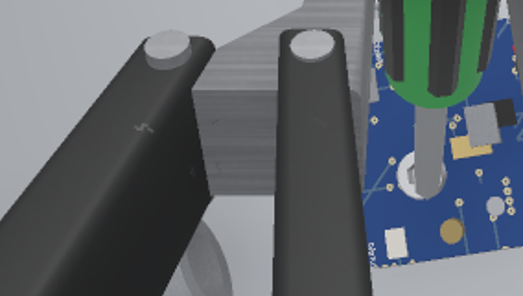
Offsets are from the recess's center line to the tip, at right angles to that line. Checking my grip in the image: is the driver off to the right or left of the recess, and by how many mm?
Right, 3.4 mm

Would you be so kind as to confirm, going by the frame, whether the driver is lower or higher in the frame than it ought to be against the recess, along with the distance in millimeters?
Lower, 2.8 mm

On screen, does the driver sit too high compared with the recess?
No

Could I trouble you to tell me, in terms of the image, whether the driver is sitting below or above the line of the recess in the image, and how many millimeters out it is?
Below, 2.8 mm

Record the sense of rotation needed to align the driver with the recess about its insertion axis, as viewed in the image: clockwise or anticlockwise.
anticlockwise

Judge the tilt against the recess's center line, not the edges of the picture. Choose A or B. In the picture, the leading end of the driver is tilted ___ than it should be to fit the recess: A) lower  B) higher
A

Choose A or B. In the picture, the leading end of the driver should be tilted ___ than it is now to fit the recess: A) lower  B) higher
B

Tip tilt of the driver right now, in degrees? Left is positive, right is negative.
+9°

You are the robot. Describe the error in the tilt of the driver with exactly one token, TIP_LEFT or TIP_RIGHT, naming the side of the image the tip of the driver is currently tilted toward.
TIP_LEFT

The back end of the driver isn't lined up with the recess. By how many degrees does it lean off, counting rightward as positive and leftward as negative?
+9°
